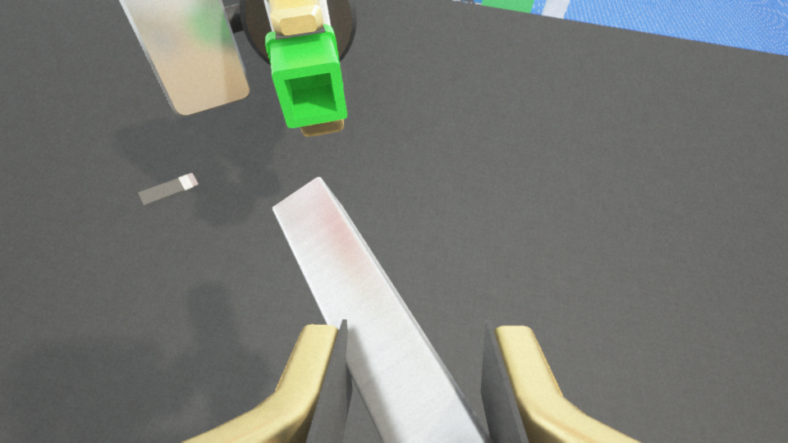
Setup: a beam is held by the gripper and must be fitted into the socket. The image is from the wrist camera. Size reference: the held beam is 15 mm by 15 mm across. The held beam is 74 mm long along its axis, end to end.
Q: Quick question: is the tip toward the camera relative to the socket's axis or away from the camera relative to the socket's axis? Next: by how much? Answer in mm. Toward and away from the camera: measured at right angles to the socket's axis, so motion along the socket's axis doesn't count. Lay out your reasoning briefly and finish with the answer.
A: Tip at [309, 207], socket at [312, 96]
Gap along the axis ≈ 52.0 mm
Pushed straight in, it lands at [295, 103]
Its miss has a component of 5.2 px away from the camera
Scale that way ≈ 2.53 px/mm
Offset = 5.2 / 2.53 = 2.1 mm
Answer: away, 2.1 mm
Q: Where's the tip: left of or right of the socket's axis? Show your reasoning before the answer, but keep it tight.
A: Tip at [309, 207], socket at [312, 96]
Gap along the axis ≈ 52.0 mm
Pushed straight in, it lands at [295, 103]
Its miss has a component of 17.3 px left
Scale that way ≈ 2.86 px/mm
Offset = 17.3 / 2.86 = 6.0 mm
Answer: left
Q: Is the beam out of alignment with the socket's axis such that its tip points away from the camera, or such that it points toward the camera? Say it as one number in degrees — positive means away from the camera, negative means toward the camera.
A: +2
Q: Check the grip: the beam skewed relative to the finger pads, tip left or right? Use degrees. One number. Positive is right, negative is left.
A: -30
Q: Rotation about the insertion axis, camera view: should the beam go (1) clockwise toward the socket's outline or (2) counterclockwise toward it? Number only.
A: 1
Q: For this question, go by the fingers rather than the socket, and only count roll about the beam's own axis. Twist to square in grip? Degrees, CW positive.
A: +17°
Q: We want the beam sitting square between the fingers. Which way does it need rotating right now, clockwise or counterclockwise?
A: It needs rotating clockwise, by 17°.
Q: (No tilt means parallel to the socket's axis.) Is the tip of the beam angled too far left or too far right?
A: Too far left
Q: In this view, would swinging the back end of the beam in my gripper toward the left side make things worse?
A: No
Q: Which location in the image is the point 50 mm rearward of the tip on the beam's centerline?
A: [398, 367]
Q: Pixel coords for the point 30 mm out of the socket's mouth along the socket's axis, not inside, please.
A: [321, 149]
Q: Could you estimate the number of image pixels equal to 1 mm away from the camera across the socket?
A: 2.5
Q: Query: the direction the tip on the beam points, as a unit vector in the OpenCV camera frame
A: [-0.48, -0.65, 0.59]
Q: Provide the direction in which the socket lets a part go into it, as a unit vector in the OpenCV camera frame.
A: [-0.23, -0.74, 0.64]
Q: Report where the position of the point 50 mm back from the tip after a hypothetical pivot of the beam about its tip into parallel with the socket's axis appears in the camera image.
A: [333, 394]
